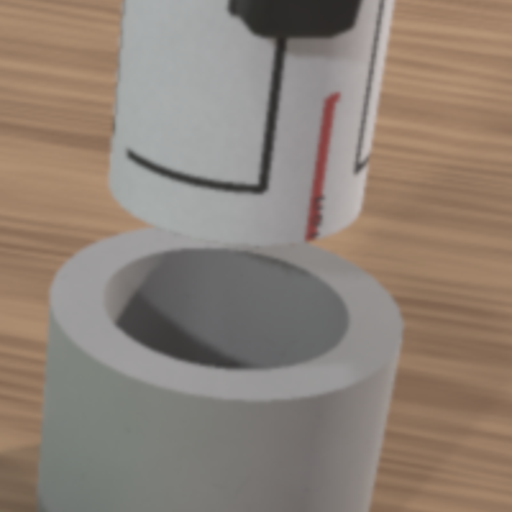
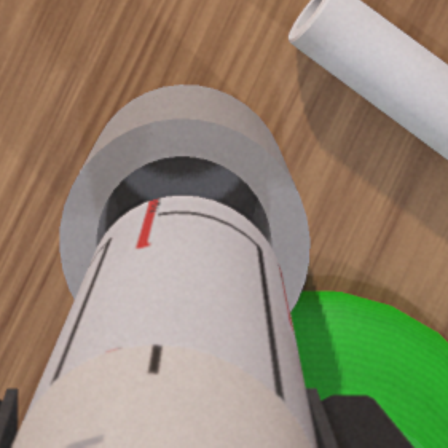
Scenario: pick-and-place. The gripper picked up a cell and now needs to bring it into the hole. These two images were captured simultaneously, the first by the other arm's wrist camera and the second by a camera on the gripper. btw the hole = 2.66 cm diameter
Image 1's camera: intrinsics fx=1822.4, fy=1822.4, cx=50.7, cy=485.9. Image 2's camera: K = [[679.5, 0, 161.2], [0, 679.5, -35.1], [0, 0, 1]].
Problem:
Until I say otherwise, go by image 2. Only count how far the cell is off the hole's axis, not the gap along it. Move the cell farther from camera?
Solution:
No

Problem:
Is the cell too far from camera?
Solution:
Yes

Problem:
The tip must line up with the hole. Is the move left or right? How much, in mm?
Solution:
Left, 1 mm

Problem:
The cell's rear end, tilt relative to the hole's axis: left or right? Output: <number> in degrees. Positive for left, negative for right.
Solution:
2

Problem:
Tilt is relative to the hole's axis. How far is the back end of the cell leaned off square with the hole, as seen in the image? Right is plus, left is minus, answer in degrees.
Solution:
-2°

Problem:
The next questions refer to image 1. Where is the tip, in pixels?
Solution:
(234, 193)

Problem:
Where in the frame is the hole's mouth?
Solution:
(225, 305)

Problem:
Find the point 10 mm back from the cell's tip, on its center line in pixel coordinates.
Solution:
(245, 101)

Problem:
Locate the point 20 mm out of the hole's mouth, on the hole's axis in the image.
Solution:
(248, 132)

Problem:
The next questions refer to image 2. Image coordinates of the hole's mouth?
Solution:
(183, 243)

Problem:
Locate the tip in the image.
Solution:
(185, 293)

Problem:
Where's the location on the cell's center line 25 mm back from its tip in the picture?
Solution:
(171, 422)

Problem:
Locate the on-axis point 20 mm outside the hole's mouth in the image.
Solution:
(180, 312)

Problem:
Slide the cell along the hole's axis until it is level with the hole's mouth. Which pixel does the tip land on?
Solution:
(186, 249)

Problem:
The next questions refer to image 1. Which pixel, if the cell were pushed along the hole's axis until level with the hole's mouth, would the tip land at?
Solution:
(219, 308)

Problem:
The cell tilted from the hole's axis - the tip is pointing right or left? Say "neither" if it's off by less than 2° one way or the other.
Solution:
neither
